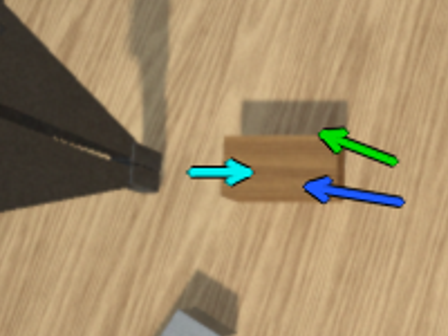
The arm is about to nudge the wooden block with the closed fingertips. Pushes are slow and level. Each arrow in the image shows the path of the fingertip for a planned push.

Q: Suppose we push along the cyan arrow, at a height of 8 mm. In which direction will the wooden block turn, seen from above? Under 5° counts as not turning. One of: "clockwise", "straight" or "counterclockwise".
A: straight
